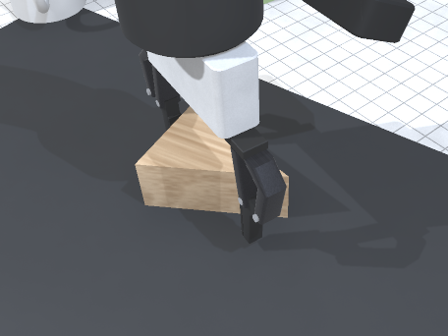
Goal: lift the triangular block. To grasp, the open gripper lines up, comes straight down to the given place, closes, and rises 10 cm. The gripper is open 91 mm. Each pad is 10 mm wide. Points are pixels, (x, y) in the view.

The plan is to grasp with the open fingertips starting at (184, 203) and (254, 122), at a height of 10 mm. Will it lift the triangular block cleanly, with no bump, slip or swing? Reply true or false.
true
